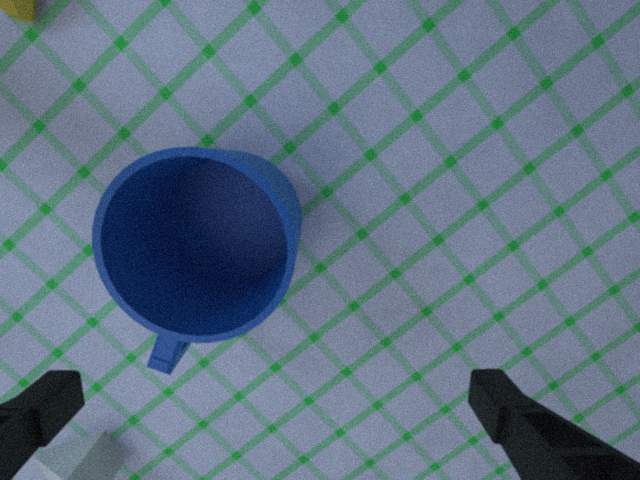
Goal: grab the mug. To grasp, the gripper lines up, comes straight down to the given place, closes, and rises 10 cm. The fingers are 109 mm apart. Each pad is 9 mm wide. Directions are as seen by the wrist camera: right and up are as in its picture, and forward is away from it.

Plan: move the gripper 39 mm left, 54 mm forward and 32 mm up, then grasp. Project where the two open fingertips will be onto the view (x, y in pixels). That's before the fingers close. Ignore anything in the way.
[74, 262] and [328, 263]

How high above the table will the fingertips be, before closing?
72 mm

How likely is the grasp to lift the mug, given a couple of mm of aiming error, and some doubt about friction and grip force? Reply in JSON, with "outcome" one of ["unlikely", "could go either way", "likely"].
{"outcome": "likely"}

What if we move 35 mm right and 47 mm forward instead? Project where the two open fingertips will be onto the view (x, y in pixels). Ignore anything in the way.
[243, 341] and [506, 340]

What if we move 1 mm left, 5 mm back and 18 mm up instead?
[67, 329] and [472, 329]

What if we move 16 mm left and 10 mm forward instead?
[51, 374] and [403, 373]

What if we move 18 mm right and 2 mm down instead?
[148, 396] and [531, 394]

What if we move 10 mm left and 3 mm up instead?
[48, 376] and [434, 375]

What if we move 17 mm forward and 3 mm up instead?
[117, 356] and [447, 355]

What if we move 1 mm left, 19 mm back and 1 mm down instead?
[23, 424] and [495, 421]
